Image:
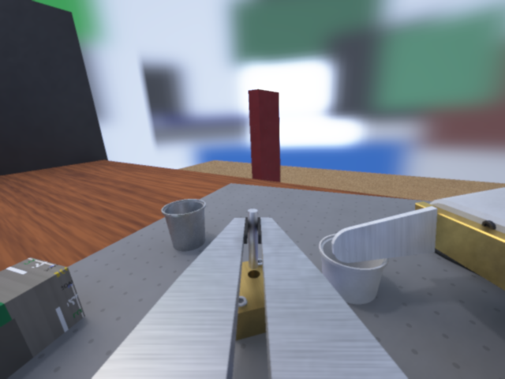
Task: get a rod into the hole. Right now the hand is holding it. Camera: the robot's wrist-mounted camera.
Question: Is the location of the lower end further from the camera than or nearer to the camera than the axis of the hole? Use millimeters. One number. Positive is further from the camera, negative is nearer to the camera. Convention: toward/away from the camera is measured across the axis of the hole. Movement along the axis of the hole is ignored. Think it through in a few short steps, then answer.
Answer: Lower end at [253, 266], hole at [253, 274]
Gap along the axis ≈ 2.9 mm
Pushed straight in, it lands at [253, 270]
Its miss has a component of 3.8 px further from the camera
Scale that way ≈ 1.06 px/mm
Offset = 3.8 / 1.06 = 3.6 mm
Answer: 3.6
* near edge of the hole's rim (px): [254, 278]
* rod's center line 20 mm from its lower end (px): [253, 237]
